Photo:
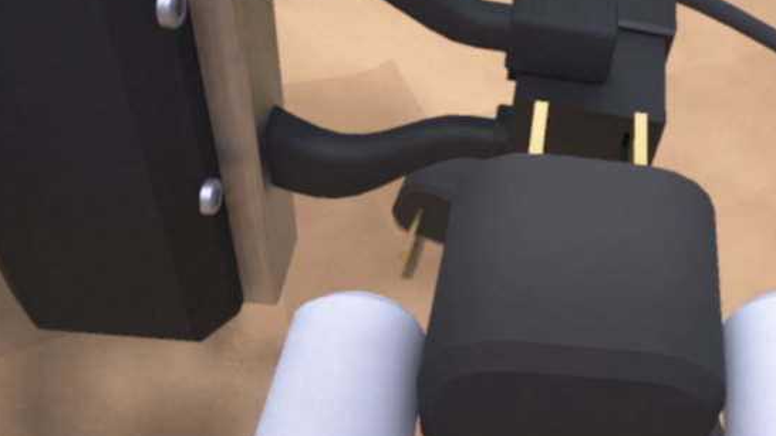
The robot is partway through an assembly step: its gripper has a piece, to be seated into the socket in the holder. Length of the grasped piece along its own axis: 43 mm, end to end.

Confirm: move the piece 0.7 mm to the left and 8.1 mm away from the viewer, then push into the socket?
No. Twist the piece 4 degrees clockwise, as seen from its back end. Then make that move, and slide it straight in.

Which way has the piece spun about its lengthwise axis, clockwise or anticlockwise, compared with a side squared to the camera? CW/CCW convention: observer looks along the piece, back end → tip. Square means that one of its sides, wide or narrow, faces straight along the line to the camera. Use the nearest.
clockwise

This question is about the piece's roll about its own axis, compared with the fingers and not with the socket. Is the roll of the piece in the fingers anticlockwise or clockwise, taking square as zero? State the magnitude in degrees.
clockwise, 9 degrees
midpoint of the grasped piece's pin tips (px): (589, 123)
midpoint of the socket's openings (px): (582, 143)
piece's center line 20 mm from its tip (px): (580, 246)
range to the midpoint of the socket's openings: 12.3 cm
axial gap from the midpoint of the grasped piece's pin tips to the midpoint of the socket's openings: 4.0 mm
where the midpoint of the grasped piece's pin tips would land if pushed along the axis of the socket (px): (590, 101)
